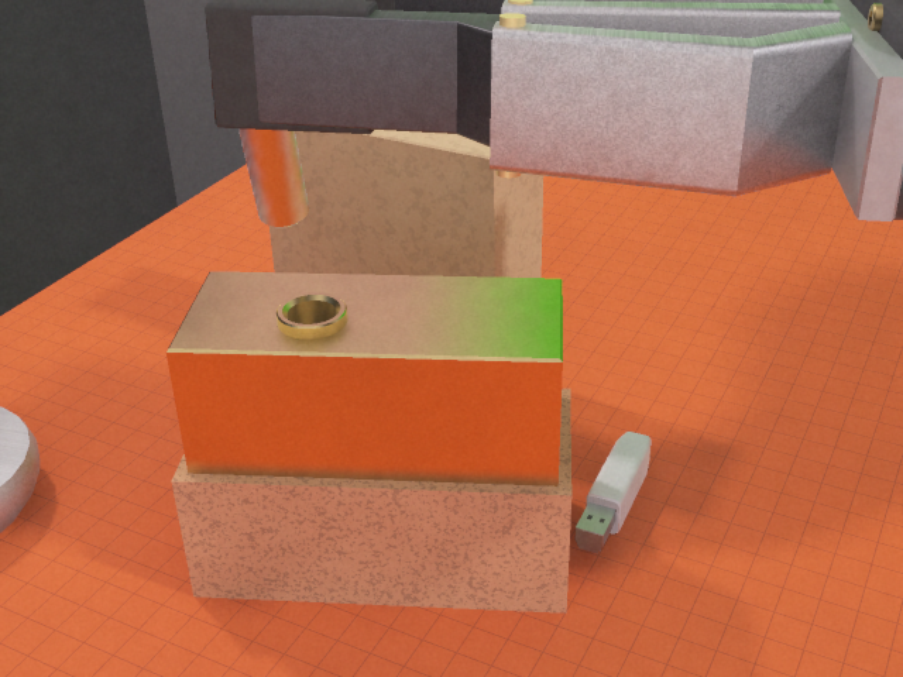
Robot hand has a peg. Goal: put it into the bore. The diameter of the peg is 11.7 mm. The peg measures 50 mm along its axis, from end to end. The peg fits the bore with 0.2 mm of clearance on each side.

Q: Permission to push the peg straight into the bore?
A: No. Swing the peg's top 5° right and 11° away from the camera, pivoting on its leading end. Move the peg 3.9 mm right and 1.9 mm away from the camera. Then push it straight in.
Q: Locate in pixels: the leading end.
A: [284, 216]
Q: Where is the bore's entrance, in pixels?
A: [311, 309]
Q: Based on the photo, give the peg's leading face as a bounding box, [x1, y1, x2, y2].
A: [265, 204, 304, 227]
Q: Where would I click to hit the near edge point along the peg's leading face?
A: [286, 227]
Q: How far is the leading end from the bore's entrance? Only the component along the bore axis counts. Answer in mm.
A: 26.3 mm
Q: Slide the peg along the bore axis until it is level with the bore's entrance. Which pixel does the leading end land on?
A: [295, 314]
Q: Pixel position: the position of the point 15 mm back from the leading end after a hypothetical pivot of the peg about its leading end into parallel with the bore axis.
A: [278, 154]
